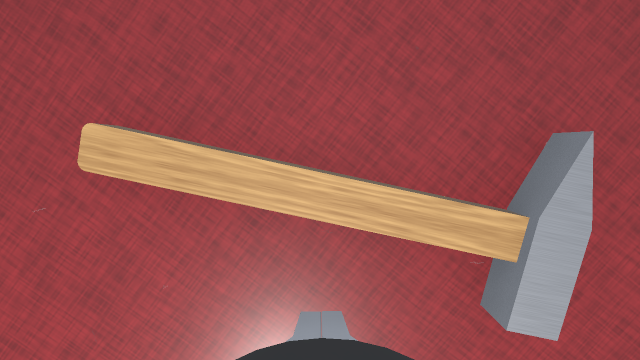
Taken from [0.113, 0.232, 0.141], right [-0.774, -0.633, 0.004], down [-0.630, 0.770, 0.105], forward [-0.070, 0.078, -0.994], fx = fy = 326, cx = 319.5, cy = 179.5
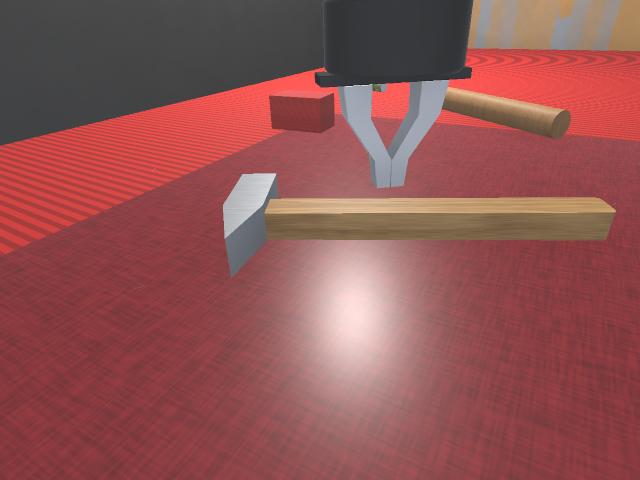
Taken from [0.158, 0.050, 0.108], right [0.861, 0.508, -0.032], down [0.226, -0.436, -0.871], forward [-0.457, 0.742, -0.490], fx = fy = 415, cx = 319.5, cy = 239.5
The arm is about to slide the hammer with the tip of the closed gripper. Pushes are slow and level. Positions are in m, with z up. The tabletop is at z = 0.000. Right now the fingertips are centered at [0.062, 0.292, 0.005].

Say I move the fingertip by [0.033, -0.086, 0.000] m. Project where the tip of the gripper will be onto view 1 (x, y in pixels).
[391, 124]

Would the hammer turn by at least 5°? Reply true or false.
true

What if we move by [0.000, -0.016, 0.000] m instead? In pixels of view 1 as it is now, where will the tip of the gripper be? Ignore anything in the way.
[344, 299]
